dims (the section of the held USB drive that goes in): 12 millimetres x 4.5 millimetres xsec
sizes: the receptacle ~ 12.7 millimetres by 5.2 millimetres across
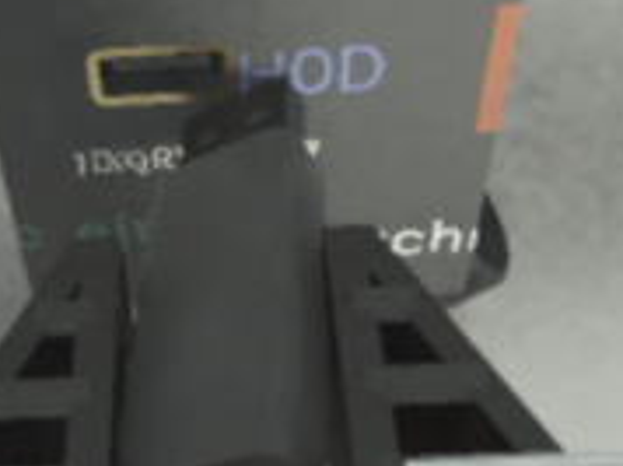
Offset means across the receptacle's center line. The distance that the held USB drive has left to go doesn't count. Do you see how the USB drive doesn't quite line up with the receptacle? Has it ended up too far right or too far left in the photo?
It's ended up too far right.
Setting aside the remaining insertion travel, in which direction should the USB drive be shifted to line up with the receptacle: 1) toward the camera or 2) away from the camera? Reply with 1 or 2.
1
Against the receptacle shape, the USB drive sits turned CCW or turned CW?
CCW
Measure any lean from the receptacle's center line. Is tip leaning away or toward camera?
away
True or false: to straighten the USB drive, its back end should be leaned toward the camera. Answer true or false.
false
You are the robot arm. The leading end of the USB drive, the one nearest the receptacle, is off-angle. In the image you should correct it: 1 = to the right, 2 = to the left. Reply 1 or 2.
2
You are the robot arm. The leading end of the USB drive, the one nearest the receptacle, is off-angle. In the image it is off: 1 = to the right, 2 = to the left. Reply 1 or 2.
1
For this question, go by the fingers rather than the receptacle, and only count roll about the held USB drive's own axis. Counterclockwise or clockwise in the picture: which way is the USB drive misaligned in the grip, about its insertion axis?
counterclockwise
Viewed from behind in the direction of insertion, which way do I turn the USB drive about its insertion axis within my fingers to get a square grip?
Clockwise
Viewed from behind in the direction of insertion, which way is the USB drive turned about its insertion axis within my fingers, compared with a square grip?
Anticlockwise
